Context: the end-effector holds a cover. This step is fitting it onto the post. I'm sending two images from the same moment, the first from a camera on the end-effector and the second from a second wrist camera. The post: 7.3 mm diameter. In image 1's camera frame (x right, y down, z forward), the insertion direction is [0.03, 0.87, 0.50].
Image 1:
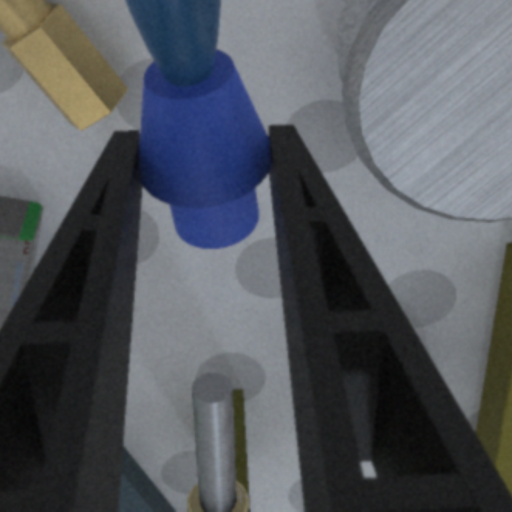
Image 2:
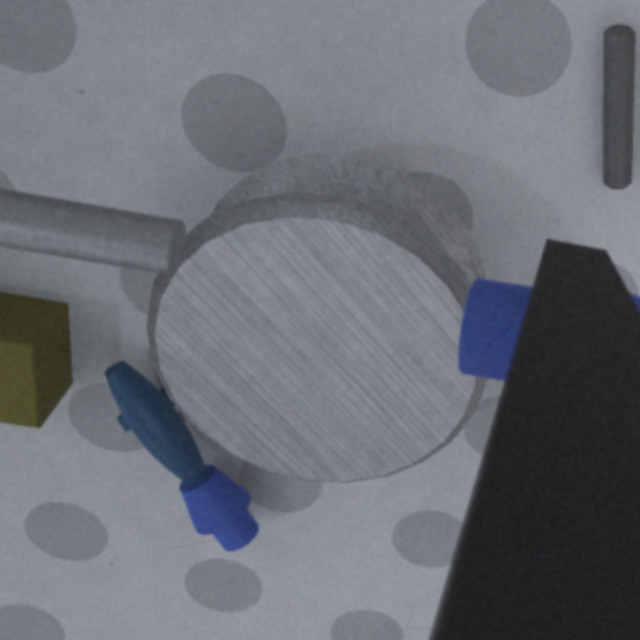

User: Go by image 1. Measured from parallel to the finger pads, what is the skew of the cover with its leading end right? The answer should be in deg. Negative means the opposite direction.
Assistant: 6
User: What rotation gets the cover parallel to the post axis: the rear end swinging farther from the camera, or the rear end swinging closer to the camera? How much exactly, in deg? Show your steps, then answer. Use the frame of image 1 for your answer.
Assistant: If it were straight, the cover would be seen about 55° from end-on
It's seen about 46° from end-on
Its rear end leans 55 - 46 = 9° closer to the camera, so its leading end points farther from the camera
=> 9° farther
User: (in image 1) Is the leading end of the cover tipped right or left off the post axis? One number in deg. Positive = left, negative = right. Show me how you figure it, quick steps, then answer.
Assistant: Leading end at (216, 219)
30 mm back along its center line: (185, 55)
If it were straight, that would be at (209, 37)
The difference has a component of 24.3 px left
At about 7.51 px/mm, that's 24.3 / 7.51 = 3.2 mm
Its rear end leans asin(3.2 / 30) = 6° that way, so its leading end points right
=> -6
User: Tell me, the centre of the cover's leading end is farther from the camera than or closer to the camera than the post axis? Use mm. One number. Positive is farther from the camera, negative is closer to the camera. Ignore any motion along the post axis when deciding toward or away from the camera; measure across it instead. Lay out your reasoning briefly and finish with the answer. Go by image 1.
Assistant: Image 1: leading end at (216, 219), post at (211, 387)
Image 2: leading end at (468, 325), post at (176, 247)
Let g be the gap along the axis, d the offset away from image 1's camera, and s the offset to the right in image 1
s ≈ 2.2 mm
In image 1 it looks 24.6 mm out along the axis: 0.7 g + 0.72 d - 0.01 s = 24.6
In image 2 it looks 37.0 mm out along the axis: 0.97 g + 0.22 d + 0.13 s = 37.0
Solving: g = 38.6 mm, d = -3.3 mm
=> -3.3
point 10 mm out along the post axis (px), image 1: (209, 345)
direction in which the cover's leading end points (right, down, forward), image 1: [0.14, 0.77, 0.62]
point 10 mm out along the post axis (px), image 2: (255, 261)
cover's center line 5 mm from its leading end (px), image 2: (505, 331)
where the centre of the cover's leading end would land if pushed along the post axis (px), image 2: (168, 275)
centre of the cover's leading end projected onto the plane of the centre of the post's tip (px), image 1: (224, 401)
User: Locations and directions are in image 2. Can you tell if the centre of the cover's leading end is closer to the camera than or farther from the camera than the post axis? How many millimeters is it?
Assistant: 1.8 mm closer
